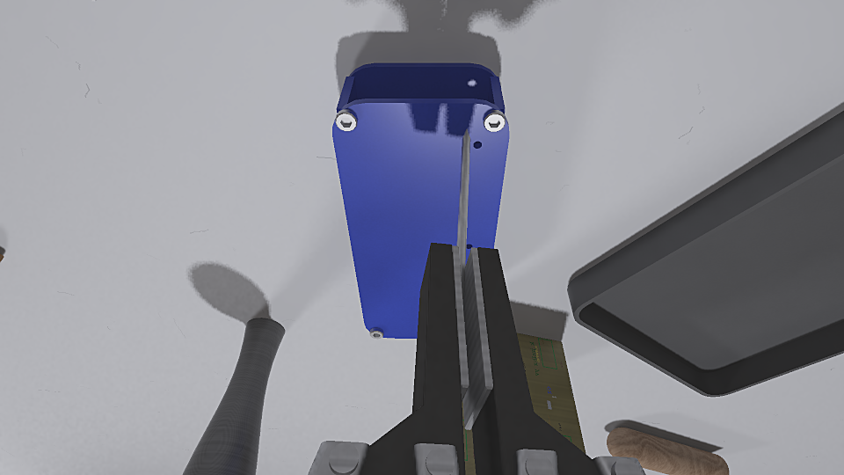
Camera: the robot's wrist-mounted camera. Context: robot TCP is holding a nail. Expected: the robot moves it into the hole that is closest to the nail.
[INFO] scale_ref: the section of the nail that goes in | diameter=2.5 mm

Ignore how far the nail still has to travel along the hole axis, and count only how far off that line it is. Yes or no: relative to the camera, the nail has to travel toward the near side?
No
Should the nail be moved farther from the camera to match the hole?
Yes
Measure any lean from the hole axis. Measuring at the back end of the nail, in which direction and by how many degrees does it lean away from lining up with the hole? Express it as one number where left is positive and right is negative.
+6°
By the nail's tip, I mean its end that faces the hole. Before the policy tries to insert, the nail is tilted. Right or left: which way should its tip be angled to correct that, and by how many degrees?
Left, 6 degrees
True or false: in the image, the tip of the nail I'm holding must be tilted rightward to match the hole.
False
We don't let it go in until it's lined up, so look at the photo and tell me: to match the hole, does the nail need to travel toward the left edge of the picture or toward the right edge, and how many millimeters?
Toward the right edge, 2.8 mm
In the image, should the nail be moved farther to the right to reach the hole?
Yes
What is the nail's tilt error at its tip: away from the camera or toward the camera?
The tip is off by 17° toward the camera.
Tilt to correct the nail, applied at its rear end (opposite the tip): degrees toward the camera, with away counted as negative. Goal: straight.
17°
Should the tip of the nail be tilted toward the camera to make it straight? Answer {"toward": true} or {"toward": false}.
{"toward": false}
